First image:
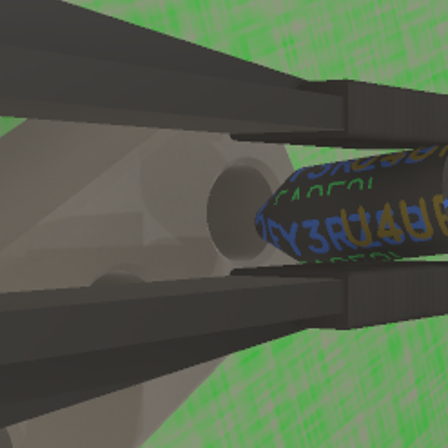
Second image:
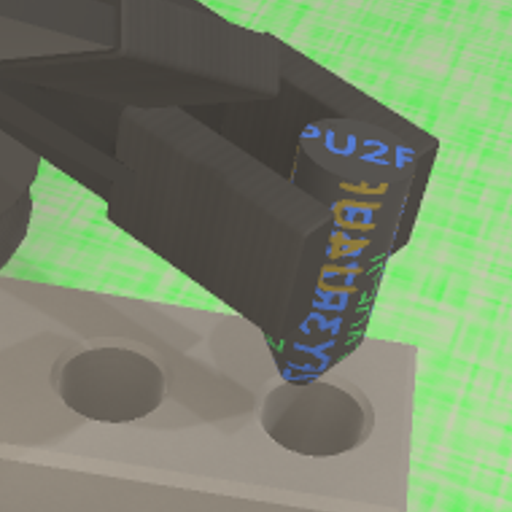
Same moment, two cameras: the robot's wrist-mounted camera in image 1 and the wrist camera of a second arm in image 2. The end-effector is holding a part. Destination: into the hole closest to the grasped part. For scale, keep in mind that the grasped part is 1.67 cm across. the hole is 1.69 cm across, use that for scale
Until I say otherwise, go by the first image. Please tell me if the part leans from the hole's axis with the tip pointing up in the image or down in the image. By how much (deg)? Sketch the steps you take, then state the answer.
Tip at (266, 223)
30 mm back along its center line: (413, 203)
If it were straight, that would be at (412, 225)
The difference has a component of 22.0 px up in the image
At about 6.46 px/mm, that's 22.0 / 6.46 = 3.4 mm
Its rear end leans asin(3.4 / 30) = 7° that way, so its tip points down in the image
Answer: down, 7°

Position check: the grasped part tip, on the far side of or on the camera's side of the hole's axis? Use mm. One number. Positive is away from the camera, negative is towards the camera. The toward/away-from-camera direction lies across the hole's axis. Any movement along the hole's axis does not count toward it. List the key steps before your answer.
The first image: tip at (266, 223), hole at (247, 213)
The second image: tip at (297, 373), hole at (313, 411)
Let g be the gap along the axis, d the offset away from the first image's camera, and s the offset downward in the first image
s ≈ 1.8 mm
In the first image it looks 3.1 mm out along the axis: 0.73 g + 0.69 d = 3.1
In the second image it looks 5.4 mm out along the axis: 0.71 g - 0.36 d - 0.6 s = 5.4
Solving: g = 7.4 mm, d = -3.4 mm
Answer: -3.4
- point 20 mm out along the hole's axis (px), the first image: (338, 213)
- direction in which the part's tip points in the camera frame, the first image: [-0.85, 0.11, 0.51]
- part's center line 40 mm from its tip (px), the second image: (357, 156)
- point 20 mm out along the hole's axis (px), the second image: (332, 318)
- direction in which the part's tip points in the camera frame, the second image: [-0.22, 0.78, 0.59]
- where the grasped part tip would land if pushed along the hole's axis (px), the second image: (290, 406)
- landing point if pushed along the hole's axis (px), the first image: (234, 223)

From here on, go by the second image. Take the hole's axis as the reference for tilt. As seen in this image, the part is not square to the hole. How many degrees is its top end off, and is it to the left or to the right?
4 degrees, to the right
